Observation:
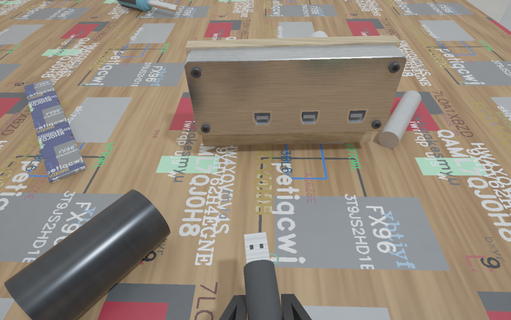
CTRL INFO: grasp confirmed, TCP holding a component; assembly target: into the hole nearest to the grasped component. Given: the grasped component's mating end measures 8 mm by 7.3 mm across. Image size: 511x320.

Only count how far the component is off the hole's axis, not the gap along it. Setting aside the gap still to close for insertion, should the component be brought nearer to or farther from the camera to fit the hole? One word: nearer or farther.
farther
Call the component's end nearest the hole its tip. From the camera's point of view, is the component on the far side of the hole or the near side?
The near side
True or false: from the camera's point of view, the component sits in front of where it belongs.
True
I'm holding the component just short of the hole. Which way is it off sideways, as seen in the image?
Left.
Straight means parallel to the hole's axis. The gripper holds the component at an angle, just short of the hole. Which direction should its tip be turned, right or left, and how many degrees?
Right, 6 degrees
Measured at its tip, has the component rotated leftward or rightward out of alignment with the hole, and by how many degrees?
Leftward, 6°
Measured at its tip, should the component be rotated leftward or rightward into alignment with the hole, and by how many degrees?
Rightward, 6°
